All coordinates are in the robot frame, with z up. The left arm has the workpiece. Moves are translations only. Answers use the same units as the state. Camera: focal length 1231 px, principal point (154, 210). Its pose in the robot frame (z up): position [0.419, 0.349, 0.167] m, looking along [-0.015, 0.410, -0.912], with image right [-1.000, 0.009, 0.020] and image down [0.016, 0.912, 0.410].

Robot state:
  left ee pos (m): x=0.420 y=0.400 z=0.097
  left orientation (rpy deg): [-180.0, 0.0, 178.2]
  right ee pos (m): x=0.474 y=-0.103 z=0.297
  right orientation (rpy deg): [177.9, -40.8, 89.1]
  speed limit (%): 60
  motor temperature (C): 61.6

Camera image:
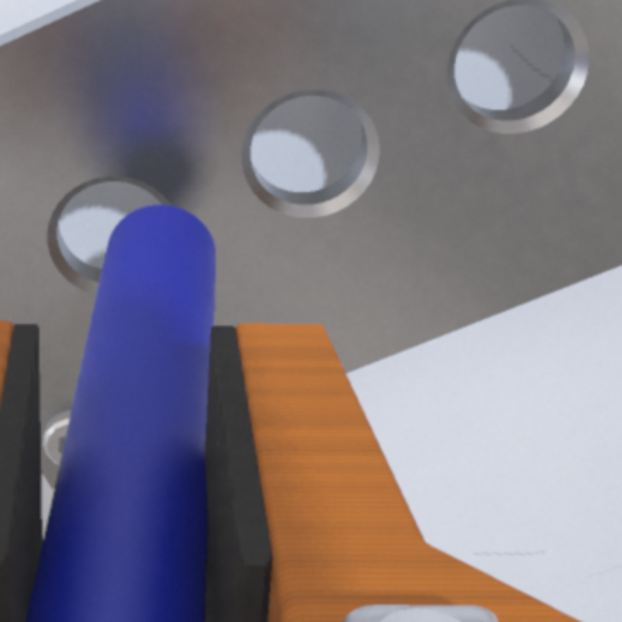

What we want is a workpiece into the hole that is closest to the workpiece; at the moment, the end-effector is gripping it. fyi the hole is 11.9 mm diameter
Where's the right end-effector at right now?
x=0.474 y=-0.103 z=0.297

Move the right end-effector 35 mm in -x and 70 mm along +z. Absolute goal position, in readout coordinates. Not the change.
x=0.439 y=-0.103 z=0.367

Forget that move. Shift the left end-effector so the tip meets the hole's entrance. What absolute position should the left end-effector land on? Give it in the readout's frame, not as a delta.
x=0.425 y=0.403 z=0.089
